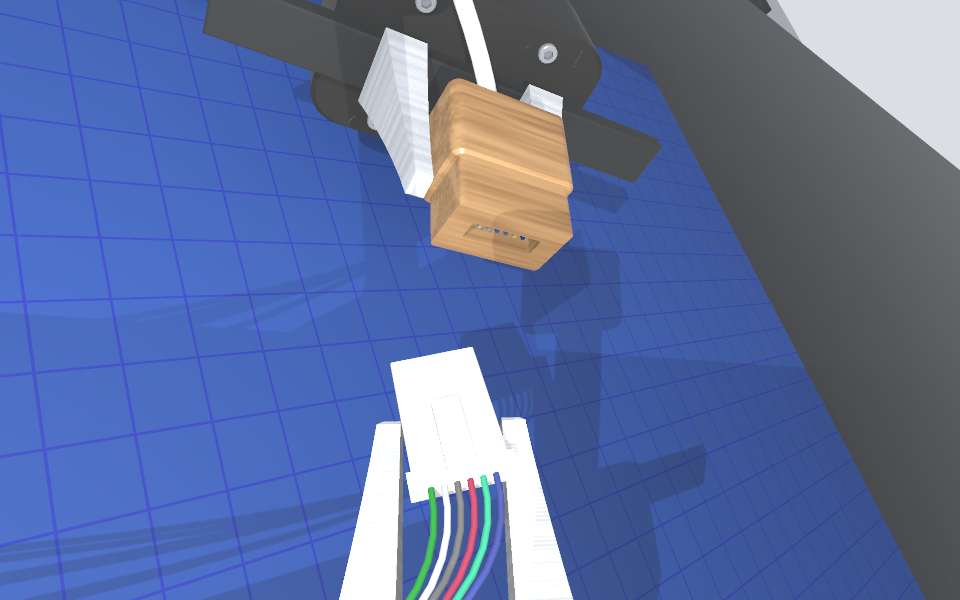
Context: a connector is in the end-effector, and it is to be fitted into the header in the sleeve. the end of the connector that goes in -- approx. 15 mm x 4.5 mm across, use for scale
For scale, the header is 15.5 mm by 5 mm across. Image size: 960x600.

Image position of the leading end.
(432, 362)
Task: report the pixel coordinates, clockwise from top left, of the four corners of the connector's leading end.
(389, 361), (472, 345), (473, 362), (393, 379)
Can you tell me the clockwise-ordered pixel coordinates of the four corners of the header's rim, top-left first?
(473, 222), (541, 241), (528, 254), (461, 236)
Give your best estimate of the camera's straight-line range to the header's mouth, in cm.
12.9 cm
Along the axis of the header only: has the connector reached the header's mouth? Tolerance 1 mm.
No
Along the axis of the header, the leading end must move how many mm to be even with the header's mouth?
26.1 mm
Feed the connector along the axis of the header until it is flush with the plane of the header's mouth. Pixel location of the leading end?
(431, 243)
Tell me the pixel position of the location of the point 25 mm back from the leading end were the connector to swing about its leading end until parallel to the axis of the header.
(434, 504)
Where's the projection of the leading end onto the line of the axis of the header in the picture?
(511, 357)
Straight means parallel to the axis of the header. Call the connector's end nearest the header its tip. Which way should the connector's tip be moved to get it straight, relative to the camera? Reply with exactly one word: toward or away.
toward
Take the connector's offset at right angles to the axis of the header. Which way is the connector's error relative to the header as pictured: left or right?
Left
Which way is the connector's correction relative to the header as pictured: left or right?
Right
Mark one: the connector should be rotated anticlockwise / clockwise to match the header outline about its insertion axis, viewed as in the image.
clockwise
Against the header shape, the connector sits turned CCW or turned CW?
CCW
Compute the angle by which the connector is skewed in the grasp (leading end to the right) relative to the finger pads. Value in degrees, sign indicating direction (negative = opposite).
-11
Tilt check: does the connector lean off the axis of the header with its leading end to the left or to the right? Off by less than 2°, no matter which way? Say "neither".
Left
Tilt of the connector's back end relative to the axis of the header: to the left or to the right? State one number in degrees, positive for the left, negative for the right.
-11
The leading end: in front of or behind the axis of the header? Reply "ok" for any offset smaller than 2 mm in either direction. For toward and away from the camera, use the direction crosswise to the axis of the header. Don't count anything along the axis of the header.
ok
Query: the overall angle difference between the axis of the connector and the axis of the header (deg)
23°
